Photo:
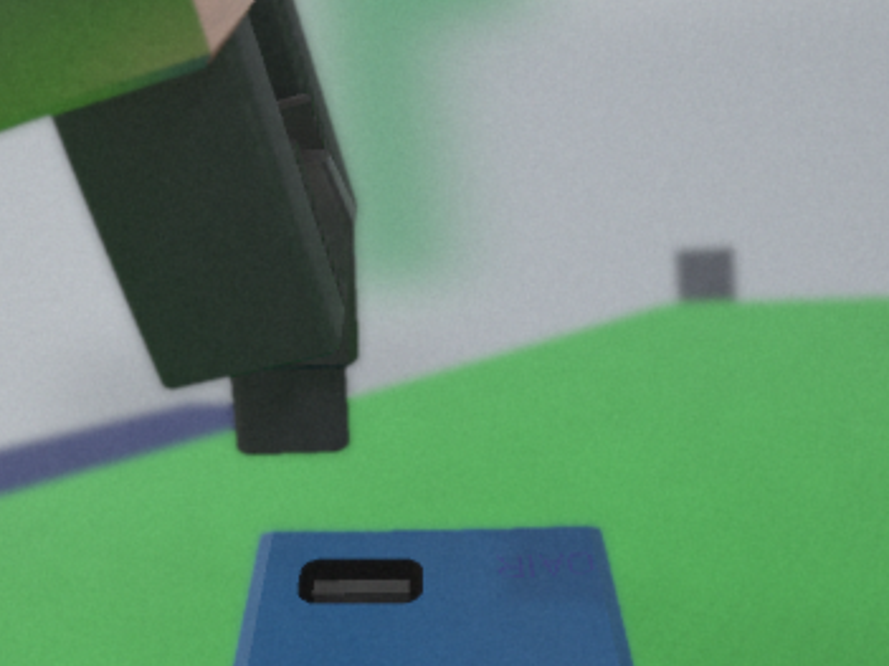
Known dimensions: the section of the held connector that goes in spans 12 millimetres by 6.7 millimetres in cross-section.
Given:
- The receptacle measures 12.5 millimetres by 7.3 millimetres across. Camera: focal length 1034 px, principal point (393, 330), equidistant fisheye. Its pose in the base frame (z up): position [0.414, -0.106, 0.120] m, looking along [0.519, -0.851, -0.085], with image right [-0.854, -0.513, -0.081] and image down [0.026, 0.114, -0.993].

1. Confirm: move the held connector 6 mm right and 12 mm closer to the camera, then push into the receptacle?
No. Swing the held connector's tail end 6° closer to the camera, pivoting on its tip. Roll it 4° clockwise, as seen from its tail end. Then make that move, and slide it straight in.

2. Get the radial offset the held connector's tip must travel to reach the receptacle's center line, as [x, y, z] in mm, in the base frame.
[-11.3, 6.1, -4.6]

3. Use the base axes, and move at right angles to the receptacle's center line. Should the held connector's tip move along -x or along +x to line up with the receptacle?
-x

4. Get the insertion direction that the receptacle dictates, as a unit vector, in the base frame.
[0.22, -0.29, -0.93]

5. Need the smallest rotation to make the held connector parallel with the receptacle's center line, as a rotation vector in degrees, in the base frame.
[-6, -3, 0]

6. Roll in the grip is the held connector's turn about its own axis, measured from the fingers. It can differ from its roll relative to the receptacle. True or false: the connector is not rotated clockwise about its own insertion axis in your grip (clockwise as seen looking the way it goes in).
True

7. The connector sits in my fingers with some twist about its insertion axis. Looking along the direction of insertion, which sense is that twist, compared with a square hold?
Counterclockwise
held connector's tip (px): (293, 441)
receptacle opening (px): (360, 580)
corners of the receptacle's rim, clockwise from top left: (301, 558), (423, 557), (423, 603), (295, 604)
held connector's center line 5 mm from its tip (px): (290, 398)
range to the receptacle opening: 10.5 cm
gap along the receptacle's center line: 9 mm
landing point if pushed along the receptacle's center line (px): (300, 513)
